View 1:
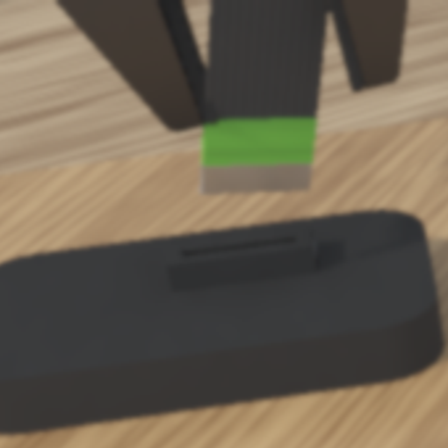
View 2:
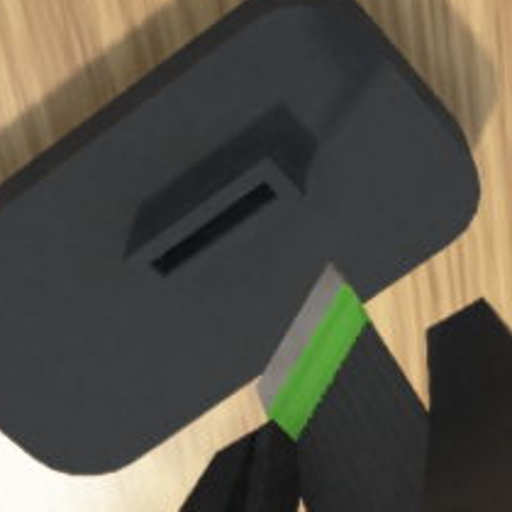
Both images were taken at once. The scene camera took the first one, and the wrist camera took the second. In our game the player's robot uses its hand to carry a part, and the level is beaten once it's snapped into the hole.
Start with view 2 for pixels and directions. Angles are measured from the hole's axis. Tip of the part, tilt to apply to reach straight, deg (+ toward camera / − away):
6°

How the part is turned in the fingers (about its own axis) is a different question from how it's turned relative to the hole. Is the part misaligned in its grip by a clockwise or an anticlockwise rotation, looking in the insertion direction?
Anticlockwise

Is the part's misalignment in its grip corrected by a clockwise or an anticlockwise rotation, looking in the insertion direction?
Clockwise

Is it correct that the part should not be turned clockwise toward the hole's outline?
No

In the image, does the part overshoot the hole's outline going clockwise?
No.

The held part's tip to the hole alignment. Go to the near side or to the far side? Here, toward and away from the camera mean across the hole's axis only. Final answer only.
Near side

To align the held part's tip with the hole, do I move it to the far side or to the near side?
Near side

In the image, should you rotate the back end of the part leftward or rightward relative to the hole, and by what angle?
Leftward, 16°
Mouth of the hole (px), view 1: (239, 244)
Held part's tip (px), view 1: (255, 191)
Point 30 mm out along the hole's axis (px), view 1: (185, 19)
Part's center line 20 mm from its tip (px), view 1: (267, 39)
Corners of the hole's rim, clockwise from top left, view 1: (183, 248), (296, 234), (296, 240), (182, 256)
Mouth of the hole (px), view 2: (213, 230)
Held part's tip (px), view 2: (295, 325)
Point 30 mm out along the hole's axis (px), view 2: (185, 465)
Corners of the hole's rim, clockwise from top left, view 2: (151, 263), (264, 182), (277, 196), (164, 276)
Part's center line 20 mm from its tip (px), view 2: (370, 473)
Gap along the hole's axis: 10.8 mm
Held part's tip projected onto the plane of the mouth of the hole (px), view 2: (295, 256)
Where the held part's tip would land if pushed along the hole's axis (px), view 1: (273, 268)

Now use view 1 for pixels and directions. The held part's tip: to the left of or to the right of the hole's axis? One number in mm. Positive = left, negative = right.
-3.6

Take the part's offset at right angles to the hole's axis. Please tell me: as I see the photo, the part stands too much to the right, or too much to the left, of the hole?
Too much to the right
